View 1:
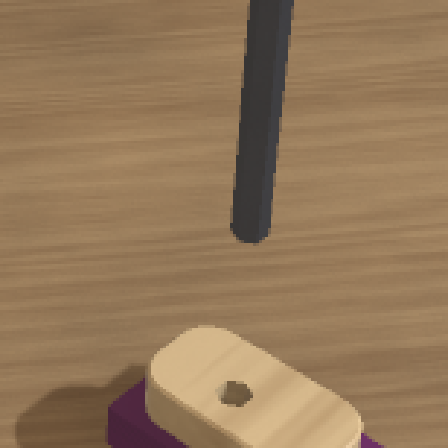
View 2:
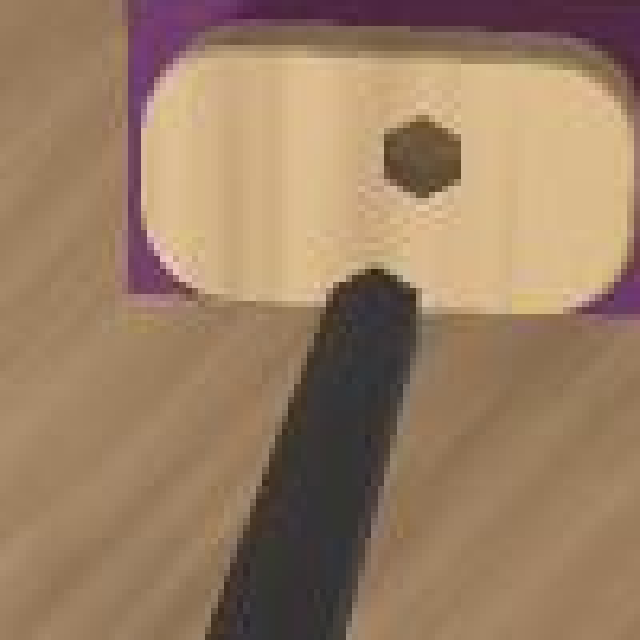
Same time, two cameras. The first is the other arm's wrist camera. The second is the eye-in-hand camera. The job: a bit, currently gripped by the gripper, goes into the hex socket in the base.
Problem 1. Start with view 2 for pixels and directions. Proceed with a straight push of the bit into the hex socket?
Yes. It's lined up and straight, so slide it straight in.

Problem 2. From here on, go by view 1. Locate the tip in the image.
(249, 233)

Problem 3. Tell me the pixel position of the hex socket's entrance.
(234, 393)

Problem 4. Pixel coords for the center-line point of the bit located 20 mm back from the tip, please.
(258, 143)

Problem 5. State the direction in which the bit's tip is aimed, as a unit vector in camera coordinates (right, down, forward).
[-0.01, 0.83, 0.56]

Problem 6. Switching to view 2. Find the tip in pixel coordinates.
(375, 310)

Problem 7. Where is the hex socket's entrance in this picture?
(421, 157)

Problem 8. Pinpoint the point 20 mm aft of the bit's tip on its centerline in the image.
(344, 416)

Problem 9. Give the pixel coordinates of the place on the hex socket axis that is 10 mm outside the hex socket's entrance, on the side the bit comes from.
(411, 190)

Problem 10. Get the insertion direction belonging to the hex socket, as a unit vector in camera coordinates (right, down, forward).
[0.03, -0.27, 0.96]

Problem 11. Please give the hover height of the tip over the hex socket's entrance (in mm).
39.9

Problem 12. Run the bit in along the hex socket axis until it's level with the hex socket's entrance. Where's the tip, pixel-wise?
(421, 157)

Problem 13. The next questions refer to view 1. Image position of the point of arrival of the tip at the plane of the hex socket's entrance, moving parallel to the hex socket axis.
(234, 393)
